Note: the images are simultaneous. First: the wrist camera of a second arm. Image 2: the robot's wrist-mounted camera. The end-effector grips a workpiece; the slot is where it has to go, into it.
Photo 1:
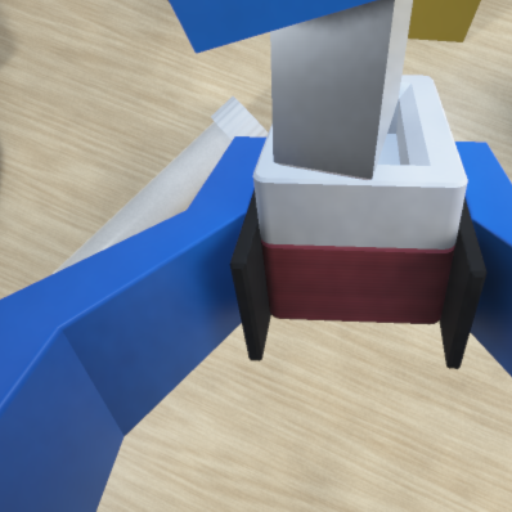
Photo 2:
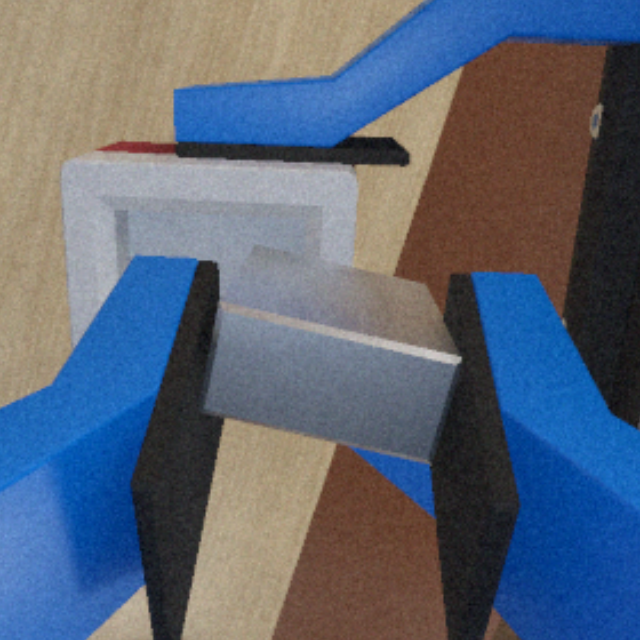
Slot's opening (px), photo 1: (360, 116)
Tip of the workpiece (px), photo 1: (344, 130)
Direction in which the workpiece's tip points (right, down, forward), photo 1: [-0.06, 0.81, 0.58]
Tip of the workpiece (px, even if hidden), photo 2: (330, 303)
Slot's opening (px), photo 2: (207, 270)
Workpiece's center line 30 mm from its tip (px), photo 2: (328, 384)
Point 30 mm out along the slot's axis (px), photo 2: (155, 353)
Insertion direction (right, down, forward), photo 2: [0.05, -0.37, 0.93]
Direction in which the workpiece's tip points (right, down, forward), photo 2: [0.05, -0.32, 0.95]
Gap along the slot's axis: 5 mm
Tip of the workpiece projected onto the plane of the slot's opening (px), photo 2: (331, 291)
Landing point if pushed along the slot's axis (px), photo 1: (344, 170)
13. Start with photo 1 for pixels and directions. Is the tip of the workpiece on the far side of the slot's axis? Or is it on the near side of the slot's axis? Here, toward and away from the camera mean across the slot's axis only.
Near side
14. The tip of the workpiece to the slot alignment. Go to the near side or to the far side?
Far side
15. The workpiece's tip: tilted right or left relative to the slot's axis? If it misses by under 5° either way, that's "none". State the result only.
none
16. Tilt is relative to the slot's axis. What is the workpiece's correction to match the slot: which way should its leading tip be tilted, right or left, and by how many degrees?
Right, 3 degrees
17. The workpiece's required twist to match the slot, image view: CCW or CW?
CCW
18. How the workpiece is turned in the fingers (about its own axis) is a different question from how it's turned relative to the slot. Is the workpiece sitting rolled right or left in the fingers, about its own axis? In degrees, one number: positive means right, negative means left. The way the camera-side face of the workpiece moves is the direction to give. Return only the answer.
-10
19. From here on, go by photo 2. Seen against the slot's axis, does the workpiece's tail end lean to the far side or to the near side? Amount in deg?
Near side, 3°
